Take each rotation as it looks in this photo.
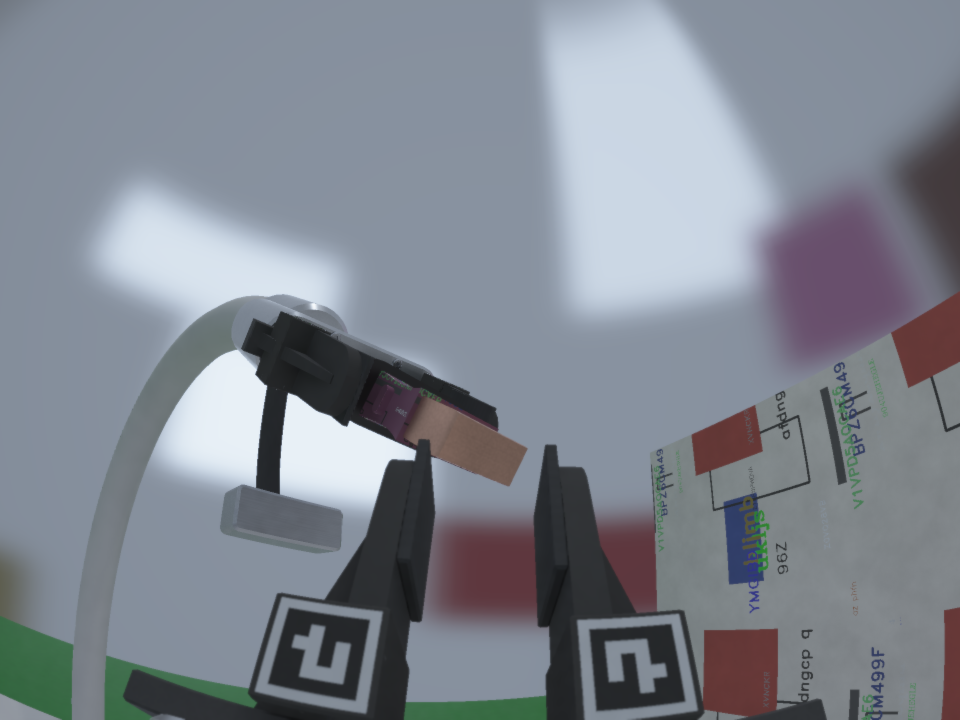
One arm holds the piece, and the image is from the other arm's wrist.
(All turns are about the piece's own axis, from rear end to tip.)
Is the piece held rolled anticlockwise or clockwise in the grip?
clockwise
